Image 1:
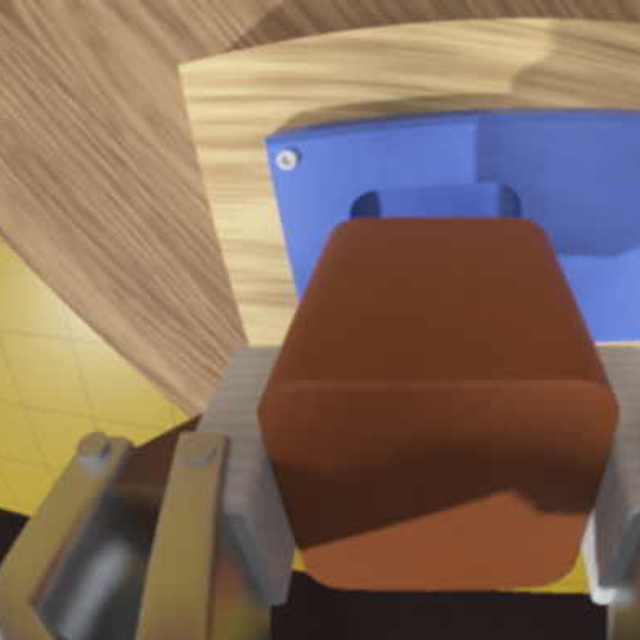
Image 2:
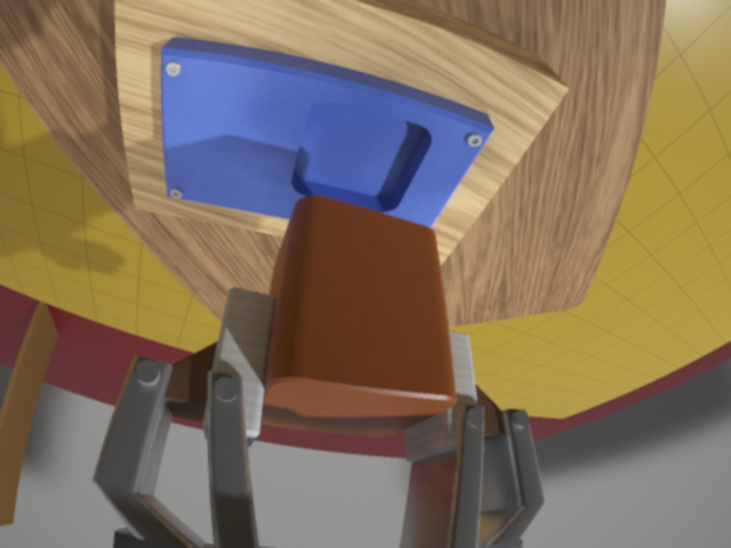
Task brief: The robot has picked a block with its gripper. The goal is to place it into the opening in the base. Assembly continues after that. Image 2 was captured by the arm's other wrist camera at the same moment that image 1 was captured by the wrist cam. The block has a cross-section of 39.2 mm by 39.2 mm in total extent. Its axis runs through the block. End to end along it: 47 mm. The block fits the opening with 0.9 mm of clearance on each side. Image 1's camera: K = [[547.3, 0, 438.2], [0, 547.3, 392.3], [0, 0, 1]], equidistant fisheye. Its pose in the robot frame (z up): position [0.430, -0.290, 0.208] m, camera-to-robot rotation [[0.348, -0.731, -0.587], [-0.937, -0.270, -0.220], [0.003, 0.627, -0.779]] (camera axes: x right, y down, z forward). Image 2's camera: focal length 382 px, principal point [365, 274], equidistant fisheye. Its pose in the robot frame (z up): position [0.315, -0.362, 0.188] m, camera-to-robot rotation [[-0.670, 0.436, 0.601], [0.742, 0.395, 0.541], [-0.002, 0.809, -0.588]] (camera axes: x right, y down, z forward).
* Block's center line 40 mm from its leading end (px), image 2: [345, 389]
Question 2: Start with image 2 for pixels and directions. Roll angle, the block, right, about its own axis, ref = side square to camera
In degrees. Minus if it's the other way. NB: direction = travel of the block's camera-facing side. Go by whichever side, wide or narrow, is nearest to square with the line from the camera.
18
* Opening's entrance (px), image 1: [439, 264]
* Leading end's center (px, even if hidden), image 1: [438, 313]
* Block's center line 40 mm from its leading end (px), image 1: [438, 471]
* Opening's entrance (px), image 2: [358, 162]
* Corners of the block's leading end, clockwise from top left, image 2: [302, 190], [439, 230], [383, 300], [273, 276]
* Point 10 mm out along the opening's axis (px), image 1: [439, 282]
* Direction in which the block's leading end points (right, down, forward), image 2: [0.00, -0.81, 0.59]
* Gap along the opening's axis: 35.4 mm
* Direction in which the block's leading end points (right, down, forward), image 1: [0.00, -0.63, 0.78]
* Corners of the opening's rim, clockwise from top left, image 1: [345, 193], [520, 181], [520, 328], [369, 337]
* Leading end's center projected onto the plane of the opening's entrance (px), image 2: [352, 176]
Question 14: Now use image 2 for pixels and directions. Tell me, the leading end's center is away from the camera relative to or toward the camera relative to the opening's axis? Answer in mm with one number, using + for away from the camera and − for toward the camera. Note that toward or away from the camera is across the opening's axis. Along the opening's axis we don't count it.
6.2
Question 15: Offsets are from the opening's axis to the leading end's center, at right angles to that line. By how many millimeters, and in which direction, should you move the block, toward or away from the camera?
6.2 mm toward the camera
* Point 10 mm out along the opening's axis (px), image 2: [357, 181]
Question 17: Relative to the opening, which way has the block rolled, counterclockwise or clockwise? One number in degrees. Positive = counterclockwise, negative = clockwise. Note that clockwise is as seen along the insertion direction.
-4
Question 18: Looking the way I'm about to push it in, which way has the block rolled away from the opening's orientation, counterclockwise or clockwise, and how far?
Clockwise, 4°.
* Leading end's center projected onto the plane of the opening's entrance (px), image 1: [437, 240]
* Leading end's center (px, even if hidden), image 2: [349, 254]
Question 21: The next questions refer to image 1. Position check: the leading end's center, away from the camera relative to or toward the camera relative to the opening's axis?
Toward
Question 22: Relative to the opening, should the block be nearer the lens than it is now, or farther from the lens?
Farther
